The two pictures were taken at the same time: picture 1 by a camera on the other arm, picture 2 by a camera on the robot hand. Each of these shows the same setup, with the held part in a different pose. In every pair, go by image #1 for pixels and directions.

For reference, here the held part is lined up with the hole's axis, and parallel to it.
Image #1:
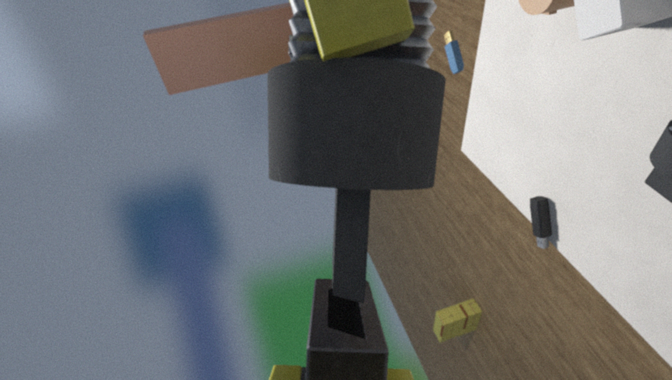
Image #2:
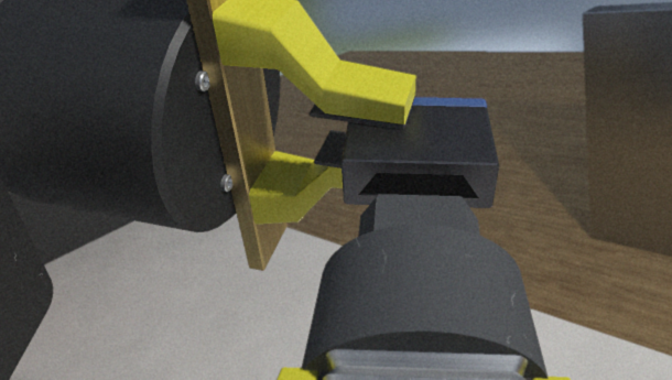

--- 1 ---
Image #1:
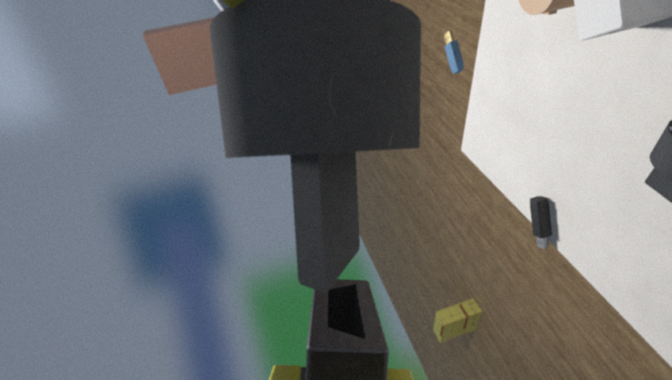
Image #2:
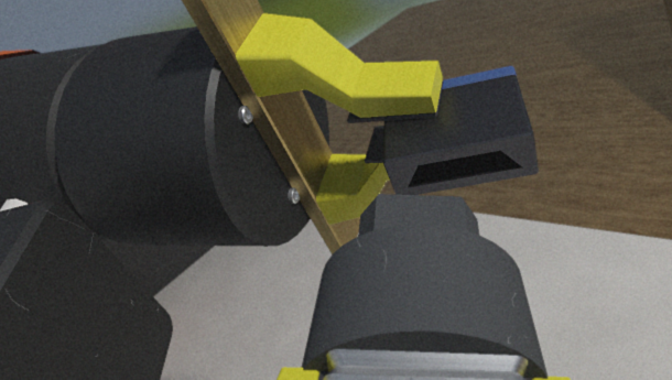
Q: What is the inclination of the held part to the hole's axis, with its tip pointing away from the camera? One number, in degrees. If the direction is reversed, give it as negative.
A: 0

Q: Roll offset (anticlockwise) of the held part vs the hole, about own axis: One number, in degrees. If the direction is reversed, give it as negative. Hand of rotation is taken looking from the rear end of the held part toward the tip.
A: -16

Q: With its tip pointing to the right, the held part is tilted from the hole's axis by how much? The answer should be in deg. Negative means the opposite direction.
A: 5

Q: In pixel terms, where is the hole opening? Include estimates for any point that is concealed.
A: (344, 306)

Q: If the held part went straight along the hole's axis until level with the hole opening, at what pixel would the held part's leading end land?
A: (328, 327)

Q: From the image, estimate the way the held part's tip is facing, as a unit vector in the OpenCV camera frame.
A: [0.05, 0.99, 0.10]

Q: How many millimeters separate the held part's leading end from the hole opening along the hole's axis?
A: 12.0 mm

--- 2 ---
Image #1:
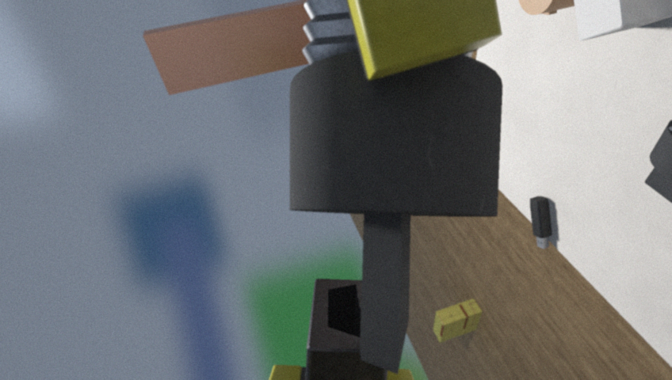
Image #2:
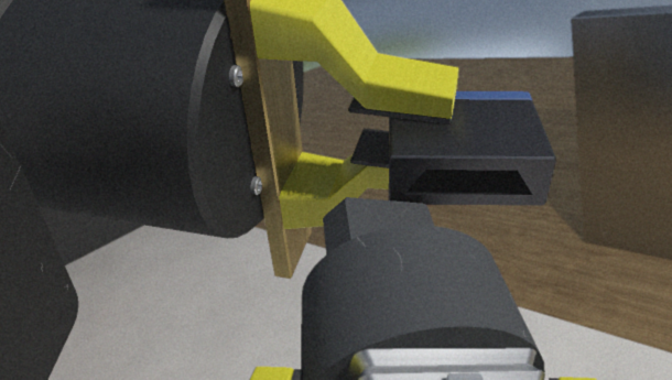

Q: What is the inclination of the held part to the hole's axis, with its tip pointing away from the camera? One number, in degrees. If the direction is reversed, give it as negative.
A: -10

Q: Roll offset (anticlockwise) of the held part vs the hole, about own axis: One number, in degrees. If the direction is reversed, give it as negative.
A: -15

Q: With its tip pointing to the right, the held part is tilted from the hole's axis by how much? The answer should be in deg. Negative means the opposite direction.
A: 2

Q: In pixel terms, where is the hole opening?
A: (344, 306)

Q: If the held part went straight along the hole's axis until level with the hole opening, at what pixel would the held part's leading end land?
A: (386, 354)

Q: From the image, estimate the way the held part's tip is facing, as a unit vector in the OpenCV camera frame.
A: [-0.03, 1.00, -0.08]

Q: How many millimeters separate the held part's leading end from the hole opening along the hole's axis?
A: 2.2 mm

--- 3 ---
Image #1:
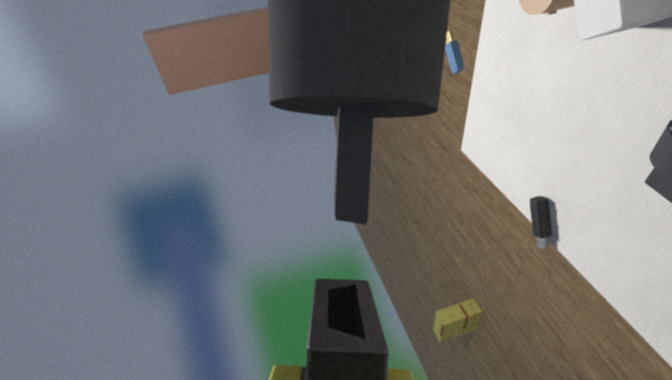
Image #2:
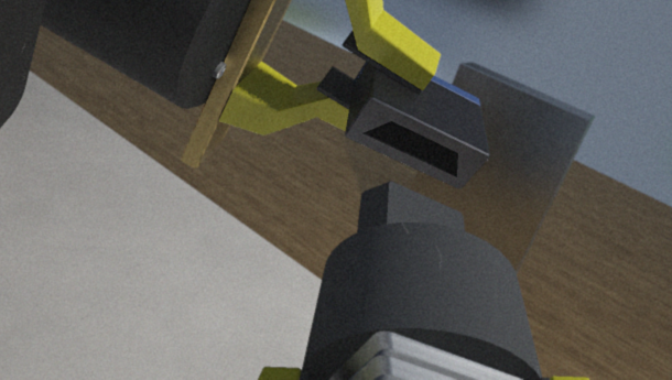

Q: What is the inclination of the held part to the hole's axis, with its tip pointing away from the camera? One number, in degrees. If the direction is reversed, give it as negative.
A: 0

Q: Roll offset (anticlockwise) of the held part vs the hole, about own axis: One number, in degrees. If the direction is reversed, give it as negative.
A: 0

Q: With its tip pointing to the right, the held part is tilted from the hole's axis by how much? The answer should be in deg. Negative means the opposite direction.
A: 0

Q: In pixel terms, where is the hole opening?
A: (344, 306)

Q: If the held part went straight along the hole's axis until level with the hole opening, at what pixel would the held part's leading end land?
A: (343, 306)

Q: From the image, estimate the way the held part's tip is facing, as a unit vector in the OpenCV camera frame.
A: [-0.04, 0.99, 0.11]

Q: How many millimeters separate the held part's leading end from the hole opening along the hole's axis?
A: 21.2 mm
